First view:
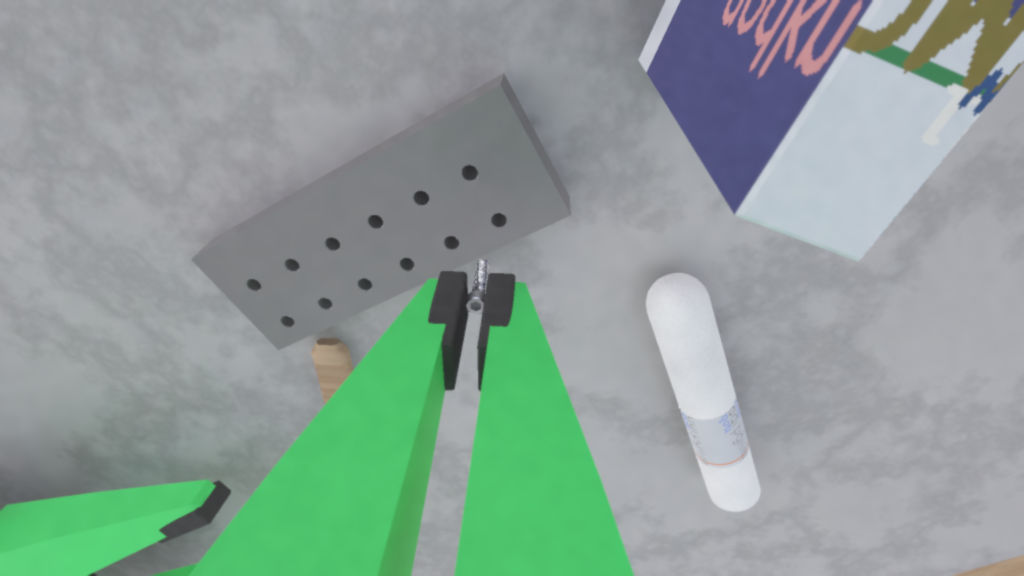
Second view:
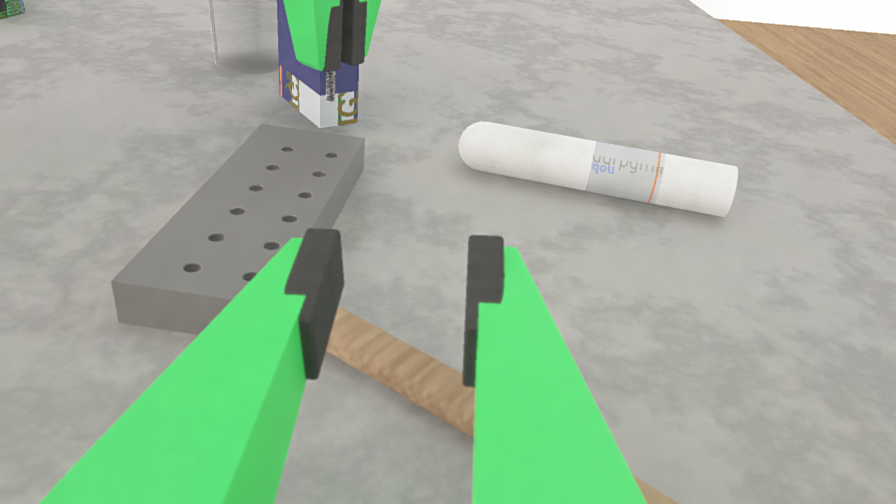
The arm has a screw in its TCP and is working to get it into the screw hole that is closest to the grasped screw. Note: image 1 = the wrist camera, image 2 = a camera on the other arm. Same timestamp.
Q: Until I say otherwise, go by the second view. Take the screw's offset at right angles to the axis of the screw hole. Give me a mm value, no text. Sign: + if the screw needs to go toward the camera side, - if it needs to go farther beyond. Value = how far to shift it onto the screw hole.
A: -2.8

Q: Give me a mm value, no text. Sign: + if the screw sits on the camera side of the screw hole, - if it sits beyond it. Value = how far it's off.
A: 2.8
